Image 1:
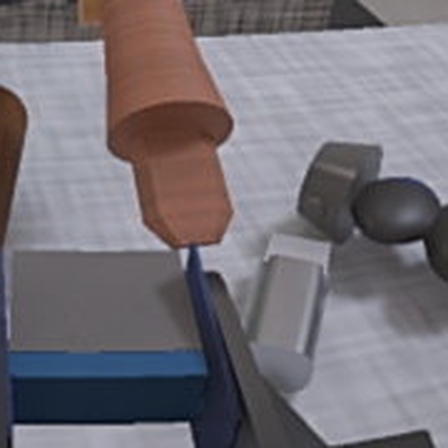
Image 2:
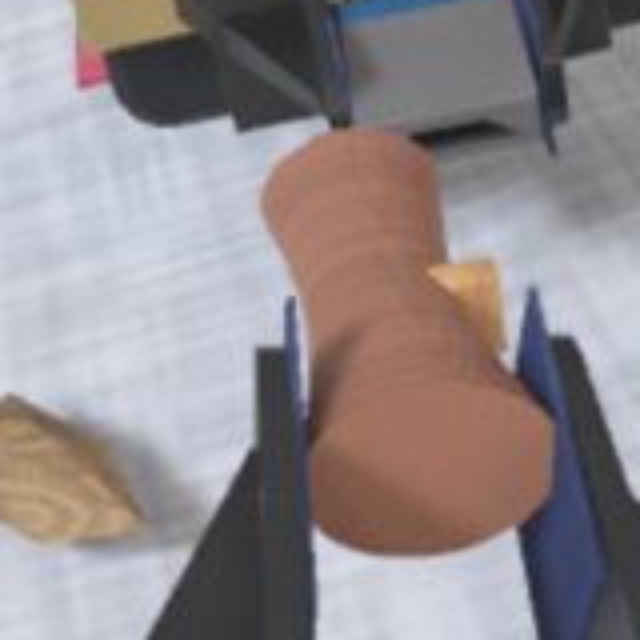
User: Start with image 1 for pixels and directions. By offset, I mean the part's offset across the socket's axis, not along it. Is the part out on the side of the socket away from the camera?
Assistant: No
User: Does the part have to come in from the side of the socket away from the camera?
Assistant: No
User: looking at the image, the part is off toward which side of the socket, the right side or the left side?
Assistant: the right side
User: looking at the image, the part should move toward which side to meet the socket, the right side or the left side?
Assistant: the left side
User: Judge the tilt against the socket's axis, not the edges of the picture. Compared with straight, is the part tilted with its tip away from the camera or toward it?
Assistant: It's tilted with its tip away from the camera.
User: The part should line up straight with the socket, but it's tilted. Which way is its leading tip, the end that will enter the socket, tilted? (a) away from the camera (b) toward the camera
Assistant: a
